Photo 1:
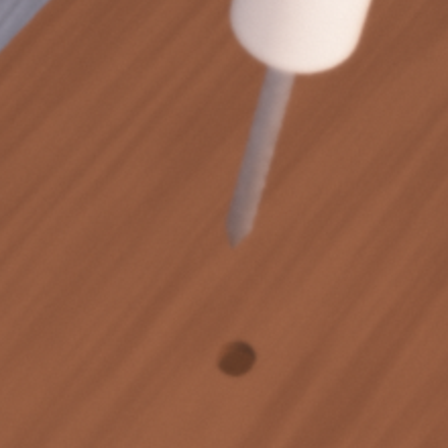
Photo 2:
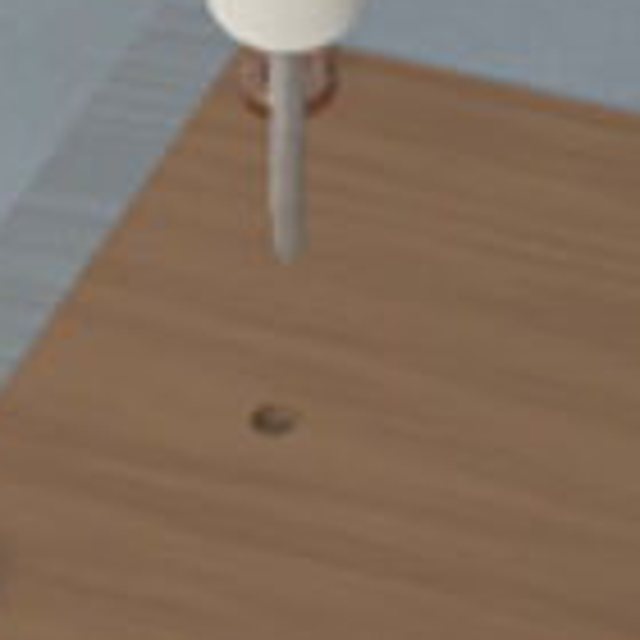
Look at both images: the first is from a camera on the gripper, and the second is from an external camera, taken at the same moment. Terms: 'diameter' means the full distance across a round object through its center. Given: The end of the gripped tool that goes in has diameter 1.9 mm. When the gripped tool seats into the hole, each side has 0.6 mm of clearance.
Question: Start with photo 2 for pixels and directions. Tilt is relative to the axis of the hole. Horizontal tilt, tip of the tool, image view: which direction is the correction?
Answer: Right

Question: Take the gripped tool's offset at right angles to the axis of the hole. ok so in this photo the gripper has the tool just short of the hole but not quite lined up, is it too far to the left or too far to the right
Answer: too far to the right

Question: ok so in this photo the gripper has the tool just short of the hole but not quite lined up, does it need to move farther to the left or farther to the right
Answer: farther to the left

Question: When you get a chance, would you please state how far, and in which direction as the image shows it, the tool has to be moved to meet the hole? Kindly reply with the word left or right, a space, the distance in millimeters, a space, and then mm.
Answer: left 3 mm

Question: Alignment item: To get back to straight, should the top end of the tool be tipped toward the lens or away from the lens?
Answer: The top end should be tipped 12° away from the lens.
